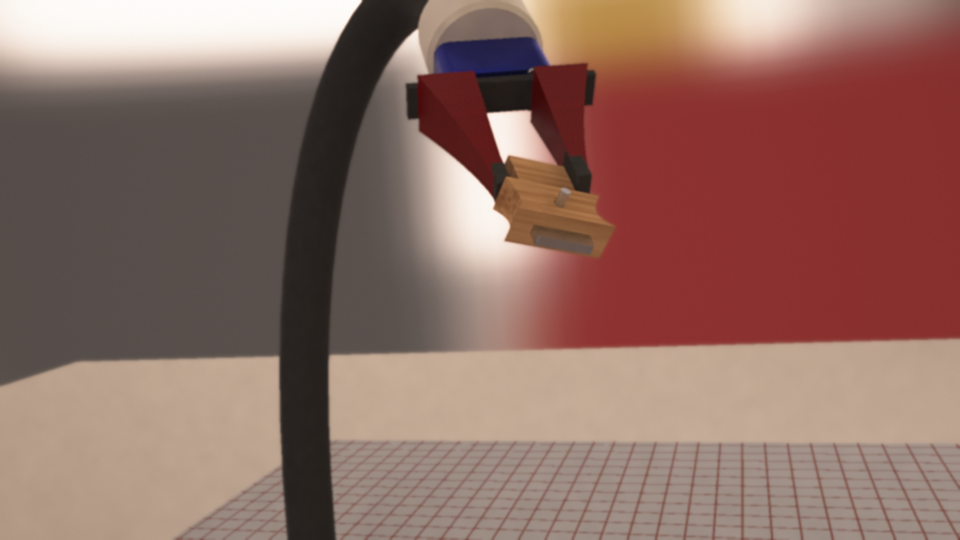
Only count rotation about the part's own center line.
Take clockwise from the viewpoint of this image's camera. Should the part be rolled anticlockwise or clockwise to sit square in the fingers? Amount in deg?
anticlockwise, 19°
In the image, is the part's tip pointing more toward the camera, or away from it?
toward
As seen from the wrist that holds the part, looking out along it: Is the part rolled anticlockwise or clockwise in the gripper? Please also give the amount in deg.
anticlockwise, 19°
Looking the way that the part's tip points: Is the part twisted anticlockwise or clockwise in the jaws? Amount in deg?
anticlockwise, 19°
